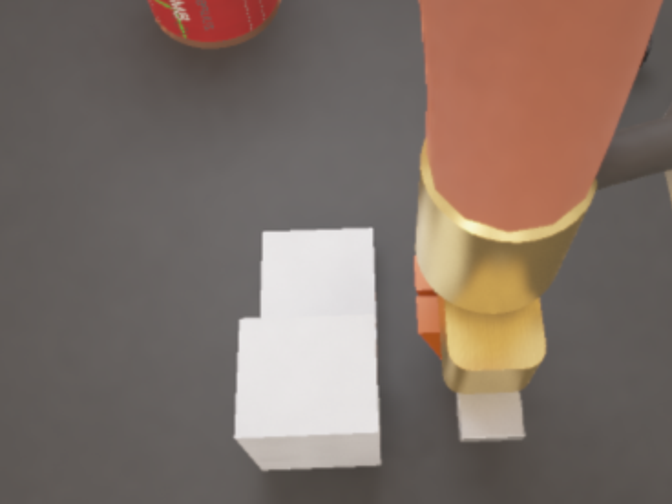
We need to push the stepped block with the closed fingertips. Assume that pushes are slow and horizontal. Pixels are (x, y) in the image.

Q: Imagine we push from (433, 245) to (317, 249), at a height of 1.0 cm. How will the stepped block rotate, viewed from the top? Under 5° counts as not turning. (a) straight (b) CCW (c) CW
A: b
